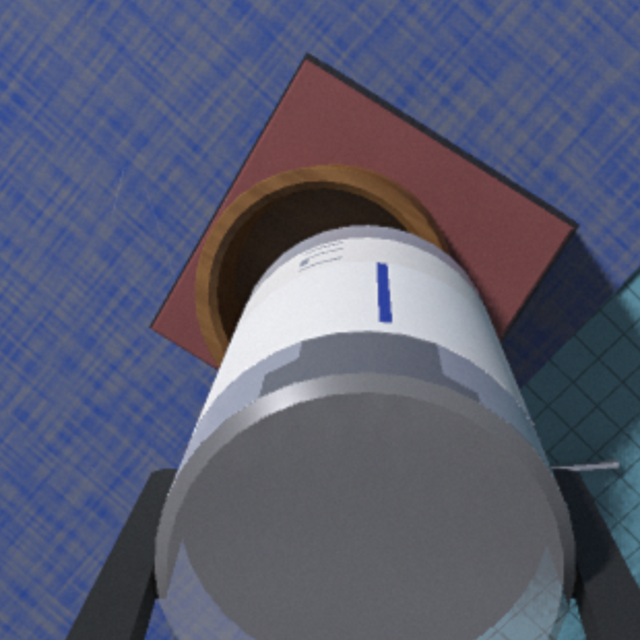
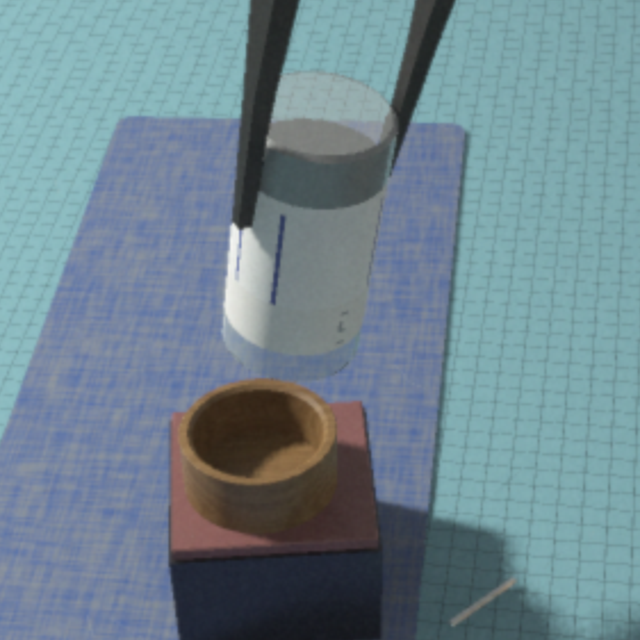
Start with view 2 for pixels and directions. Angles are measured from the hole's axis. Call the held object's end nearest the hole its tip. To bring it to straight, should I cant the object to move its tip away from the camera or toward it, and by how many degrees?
Tip toward the camera, 3°

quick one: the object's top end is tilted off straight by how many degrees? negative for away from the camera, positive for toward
+3°

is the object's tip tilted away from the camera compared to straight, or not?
yes

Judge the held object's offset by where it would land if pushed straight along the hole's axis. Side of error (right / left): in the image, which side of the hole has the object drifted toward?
Right

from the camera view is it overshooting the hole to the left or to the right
to the right

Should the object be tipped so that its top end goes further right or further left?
left

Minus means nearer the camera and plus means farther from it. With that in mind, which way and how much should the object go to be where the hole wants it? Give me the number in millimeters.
-4.3 mm

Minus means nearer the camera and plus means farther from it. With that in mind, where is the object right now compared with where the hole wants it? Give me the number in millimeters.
+4.3 mm
